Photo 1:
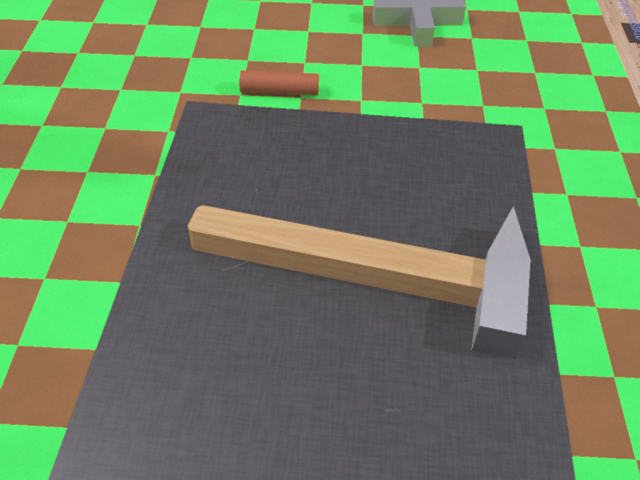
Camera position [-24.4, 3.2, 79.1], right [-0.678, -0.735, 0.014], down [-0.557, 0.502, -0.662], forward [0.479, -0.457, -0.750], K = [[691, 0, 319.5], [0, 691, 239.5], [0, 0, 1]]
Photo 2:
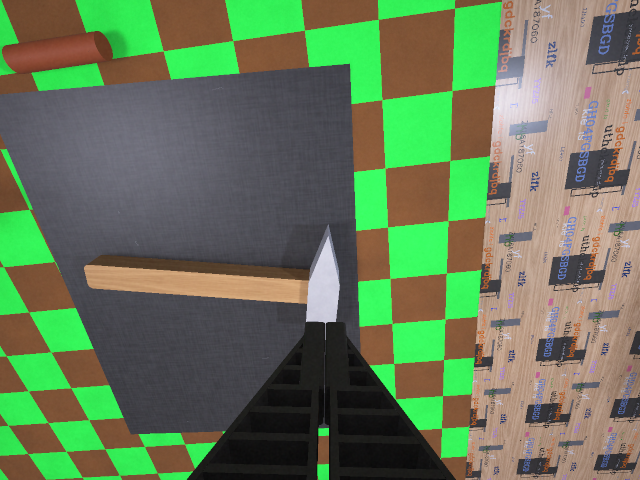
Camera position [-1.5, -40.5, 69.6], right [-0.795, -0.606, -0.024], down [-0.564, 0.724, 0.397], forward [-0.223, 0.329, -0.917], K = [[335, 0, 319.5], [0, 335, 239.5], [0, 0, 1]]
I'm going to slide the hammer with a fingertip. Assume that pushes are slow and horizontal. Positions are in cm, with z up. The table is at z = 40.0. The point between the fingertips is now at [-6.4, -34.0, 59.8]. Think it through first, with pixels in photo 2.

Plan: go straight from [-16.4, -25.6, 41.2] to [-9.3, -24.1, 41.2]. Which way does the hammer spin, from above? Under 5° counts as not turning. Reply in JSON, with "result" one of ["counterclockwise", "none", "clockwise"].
Center of mass: [309, 291]
Path: [354, 317] to [289, 290]
Looking along the push, its line passes 0.9 cm left of the center of mass.
Pushing on the left turns it clockwise.
Answer: {"result": "clockwise"}
